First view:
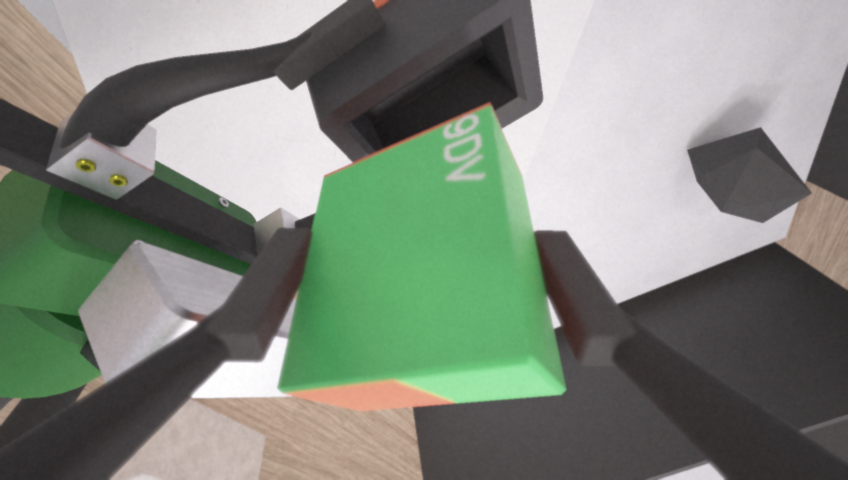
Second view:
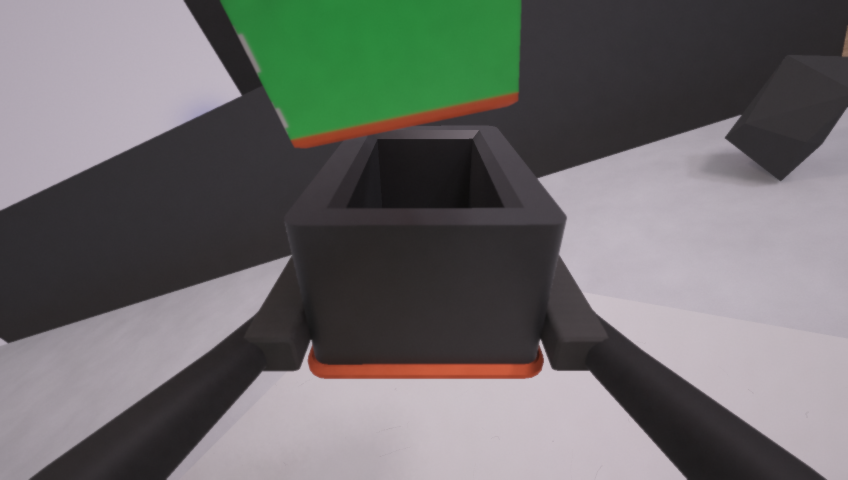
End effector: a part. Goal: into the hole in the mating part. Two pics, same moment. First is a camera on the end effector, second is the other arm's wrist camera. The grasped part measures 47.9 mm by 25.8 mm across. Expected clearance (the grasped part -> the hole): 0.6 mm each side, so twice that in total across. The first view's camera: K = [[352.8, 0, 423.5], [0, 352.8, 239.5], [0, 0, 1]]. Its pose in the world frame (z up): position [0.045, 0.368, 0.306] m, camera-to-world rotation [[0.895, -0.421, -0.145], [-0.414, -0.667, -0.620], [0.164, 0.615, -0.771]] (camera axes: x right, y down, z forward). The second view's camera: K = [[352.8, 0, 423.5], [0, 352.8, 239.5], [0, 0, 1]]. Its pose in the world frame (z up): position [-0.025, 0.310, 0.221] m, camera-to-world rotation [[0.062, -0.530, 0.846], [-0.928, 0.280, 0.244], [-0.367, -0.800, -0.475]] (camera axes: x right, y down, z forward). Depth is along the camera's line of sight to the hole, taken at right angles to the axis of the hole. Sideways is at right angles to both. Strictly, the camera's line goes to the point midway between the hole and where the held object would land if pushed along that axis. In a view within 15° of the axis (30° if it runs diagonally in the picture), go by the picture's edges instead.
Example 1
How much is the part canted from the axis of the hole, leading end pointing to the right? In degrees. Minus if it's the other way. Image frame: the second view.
10
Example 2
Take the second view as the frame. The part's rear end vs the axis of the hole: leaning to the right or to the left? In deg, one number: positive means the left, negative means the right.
10
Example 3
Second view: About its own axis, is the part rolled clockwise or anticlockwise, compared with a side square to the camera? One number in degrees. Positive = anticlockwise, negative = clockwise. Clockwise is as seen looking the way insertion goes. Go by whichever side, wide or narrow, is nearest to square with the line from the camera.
-2
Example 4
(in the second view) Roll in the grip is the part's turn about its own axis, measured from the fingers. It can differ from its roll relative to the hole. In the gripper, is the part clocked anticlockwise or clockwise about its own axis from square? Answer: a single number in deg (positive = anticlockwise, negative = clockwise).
29
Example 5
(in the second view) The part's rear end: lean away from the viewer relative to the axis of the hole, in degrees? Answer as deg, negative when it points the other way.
-17
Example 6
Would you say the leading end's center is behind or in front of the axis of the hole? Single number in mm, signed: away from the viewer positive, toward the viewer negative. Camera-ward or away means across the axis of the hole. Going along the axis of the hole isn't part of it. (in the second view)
-12.6
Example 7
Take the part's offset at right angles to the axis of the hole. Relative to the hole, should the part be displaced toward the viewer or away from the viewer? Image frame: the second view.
Away from the viewer
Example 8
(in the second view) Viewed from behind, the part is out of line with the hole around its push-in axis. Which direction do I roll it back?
Clockwise
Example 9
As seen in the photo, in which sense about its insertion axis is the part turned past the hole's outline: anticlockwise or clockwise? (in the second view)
anticlockwise
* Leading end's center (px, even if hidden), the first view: (423, 173)
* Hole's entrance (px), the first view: (442, 112)
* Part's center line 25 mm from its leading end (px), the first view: (422, 250)
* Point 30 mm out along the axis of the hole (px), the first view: (482, 182)
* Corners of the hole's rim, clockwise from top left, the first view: (352, 126), (505, 28), (520, 100), (394, 175)
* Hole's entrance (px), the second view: (425, 157)
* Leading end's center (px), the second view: (395, 54)
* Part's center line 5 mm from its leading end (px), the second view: (388, 20)
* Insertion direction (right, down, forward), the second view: [0.00, 0.87, 0.50]
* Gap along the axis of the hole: 20.8 mm
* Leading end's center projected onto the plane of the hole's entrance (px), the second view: (400, 177)
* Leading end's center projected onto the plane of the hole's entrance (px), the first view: (400, 125)
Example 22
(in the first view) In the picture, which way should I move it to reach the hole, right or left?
right
